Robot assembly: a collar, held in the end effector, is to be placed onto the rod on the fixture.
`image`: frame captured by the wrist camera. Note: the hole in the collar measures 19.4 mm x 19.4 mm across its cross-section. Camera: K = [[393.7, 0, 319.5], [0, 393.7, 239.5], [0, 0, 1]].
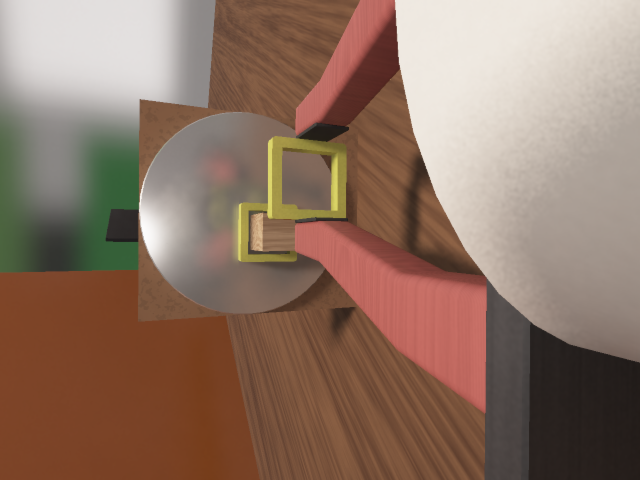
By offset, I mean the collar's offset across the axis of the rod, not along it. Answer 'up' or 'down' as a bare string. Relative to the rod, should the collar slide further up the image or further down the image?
down
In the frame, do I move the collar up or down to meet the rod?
down
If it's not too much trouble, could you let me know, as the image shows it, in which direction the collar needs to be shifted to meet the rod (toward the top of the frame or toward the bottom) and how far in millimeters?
Toward the bottom of the frame, 16.5 mm
